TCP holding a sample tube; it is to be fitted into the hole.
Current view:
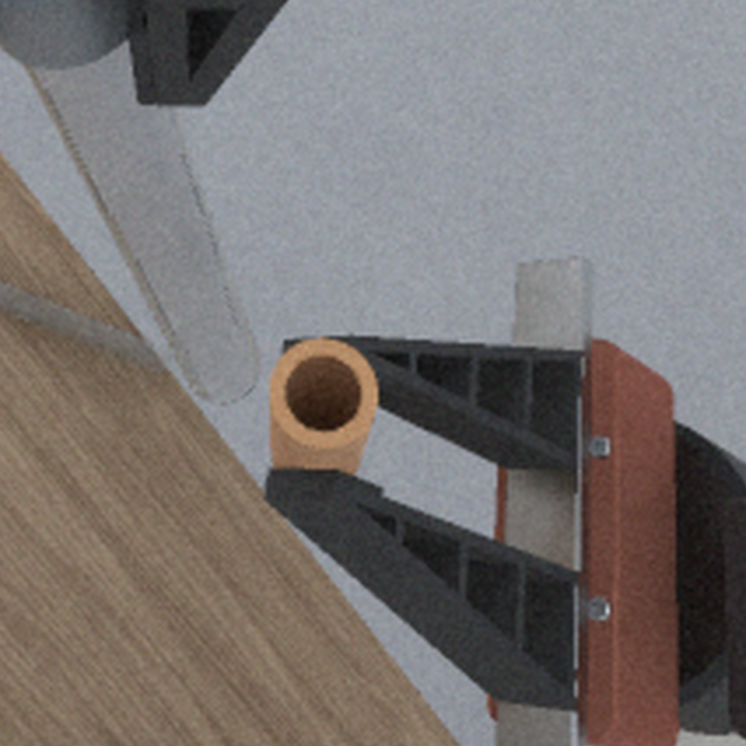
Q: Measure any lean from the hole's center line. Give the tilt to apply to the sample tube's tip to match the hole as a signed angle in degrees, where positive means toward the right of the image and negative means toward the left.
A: -5°

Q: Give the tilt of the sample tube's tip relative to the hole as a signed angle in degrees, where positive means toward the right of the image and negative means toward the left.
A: +5°

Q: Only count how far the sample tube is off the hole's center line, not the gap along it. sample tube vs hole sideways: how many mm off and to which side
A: 15.6 mm, left

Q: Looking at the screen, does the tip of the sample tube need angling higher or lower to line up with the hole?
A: Higher

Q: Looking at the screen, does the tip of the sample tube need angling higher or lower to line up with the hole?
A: Higher

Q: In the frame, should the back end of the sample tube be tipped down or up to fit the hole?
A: down

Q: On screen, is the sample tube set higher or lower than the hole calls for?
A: lower

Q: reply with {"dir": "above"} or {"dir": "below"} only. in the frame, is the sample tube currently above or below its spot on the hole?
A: {"dir": "below"}
